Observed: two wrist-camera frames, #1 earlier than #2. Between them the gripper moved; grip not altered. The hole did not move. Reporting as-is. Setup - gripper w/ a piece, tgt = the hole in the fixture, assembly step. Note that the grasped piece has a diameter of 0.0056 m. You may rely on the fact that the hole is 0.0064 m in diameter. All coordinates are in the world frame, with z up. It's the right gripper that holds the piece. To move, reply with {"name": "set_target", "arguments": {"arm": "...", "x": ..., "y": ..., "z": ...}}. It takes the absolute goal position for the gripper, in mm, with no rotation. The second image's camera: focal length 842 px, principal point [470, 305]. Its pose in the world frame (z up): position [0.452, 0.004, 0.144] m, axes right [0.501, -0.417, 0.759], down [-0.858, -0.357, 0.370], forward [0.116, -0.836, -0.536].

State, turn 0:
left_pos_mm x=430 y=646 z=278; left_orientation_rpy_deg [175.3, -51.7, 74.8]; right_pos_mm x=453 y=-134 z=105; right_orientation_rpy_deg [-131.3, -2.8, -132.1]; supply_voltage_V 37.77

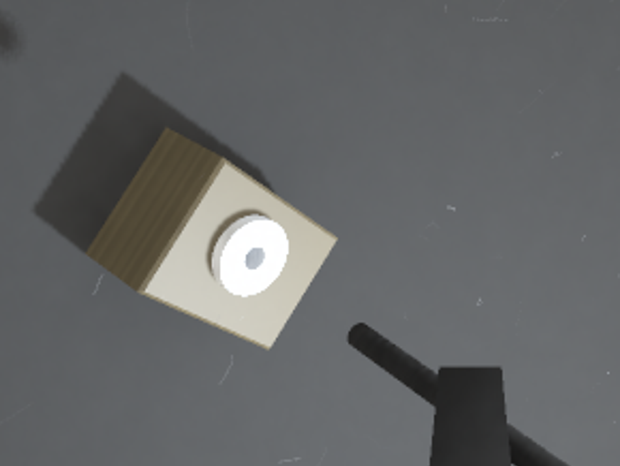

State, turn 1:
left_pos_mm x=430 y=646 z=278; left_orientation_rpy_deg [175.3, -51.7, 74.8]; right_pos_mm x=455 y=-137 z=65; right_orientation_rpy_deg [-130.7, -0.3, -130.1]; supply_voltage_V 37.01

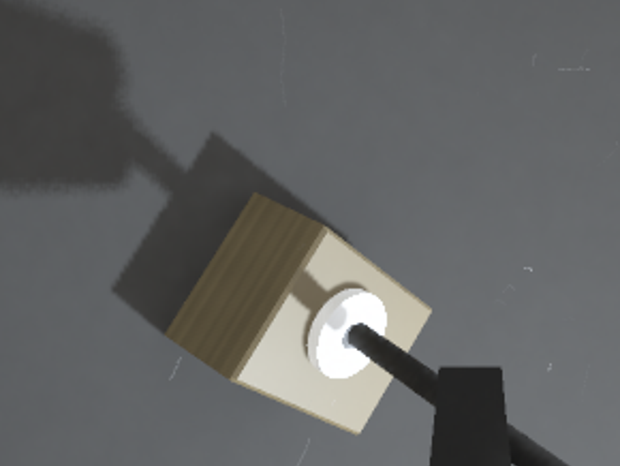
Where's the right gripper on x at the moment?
455
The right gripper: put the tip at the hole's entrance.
{"name": "set_target", "arguments": {"arm": "right", "x": 454, "y": -141, "z": 61}}
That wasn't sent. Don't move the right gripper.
{"name": "set_target", "arguments": {"arm": "right", "x": 455, "y": -137, "z": 65}}
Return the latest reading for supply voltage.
37.01 V
